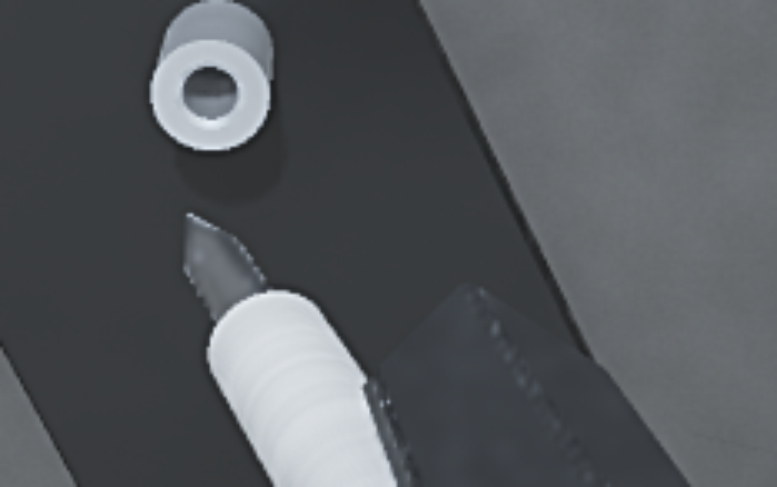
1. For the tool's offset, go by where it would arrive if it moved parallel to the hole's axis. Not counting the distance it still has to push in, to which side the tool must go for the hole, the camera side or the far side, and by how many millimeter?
To the camera side, 1.1 mm.
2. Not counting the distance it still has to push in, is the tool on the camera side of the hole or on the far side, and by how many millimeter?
On the far side, 1.1 mm.
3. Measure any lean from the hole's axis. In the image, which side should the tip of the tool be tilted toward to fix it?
Right
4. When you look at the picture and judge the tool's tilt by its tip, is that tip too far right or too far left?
The tip is too far left.
